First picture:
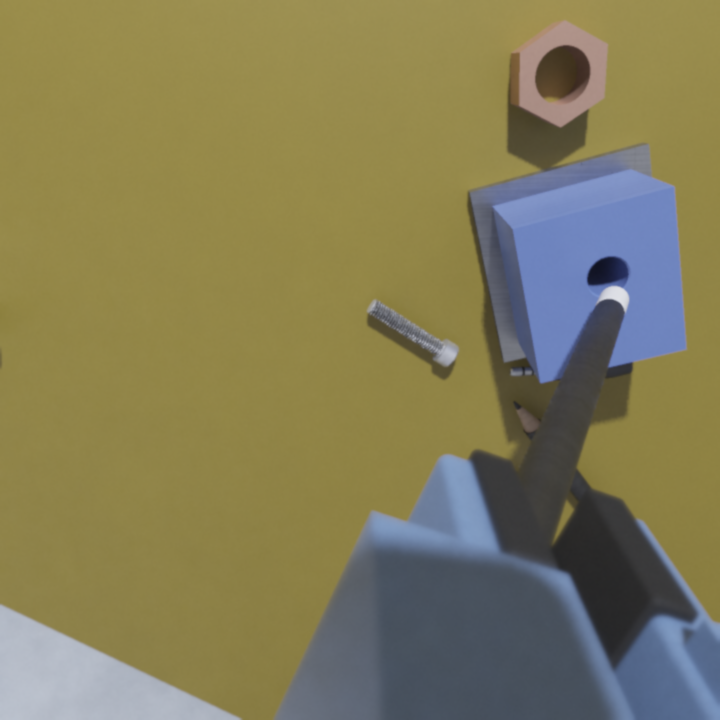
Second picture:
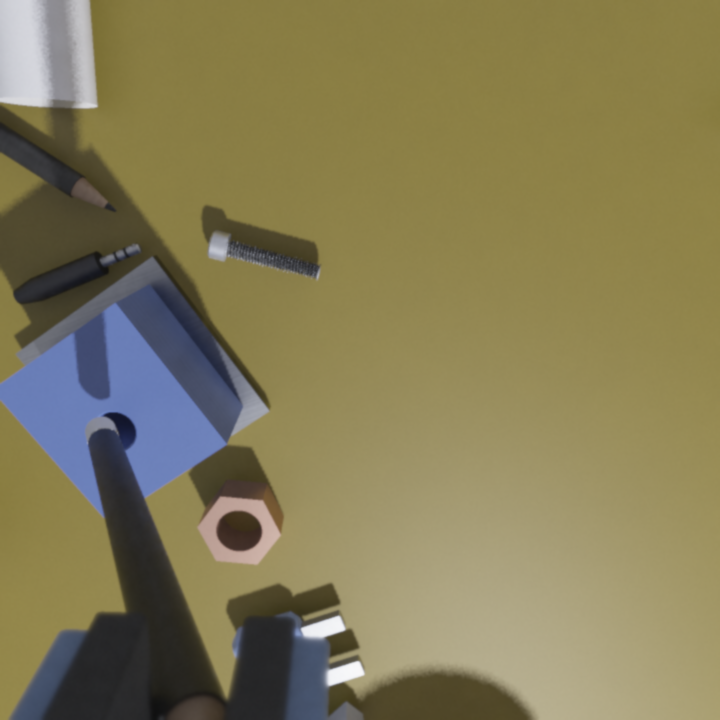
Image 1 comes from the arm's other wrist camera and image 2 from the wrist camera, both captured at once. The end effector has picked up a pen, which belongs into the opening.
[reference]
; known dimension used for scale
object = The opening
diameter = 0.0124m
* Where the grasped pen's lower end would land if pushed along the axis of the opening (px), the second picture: [110, 419]
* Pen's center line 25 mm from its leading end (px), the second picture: [108, 454]
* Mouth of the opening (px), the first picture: [608, 277]
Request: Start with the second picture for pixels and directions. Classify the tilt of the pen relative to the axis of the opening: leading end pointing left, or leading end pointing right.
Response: Left
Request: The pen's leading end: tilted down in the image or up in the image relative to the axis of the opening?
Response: Down
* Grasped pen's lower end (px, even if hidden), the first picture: [614, 299]
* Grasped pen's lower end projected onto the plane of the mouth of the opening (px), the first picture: [604, 290]
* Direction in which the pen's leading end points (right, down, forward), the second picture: [-0.43, -0.14, 0.89]
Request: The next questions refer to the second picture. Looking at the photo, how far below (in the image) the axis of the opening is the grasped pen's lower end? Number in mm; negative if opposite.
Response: -4.0
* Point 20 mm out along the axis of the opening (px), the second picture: [89, 460]
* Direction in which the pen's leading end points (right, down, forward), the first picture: [0.44, -0.34, 0.83]
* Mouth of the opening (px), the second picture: [114, 431]
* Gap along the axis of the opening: 8.1 mm
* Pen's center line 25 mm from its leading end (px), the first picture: [604, 324]
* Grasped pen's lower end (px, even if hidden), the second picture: [100, 429]
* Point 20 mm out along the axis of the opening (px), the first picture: [633, 299]
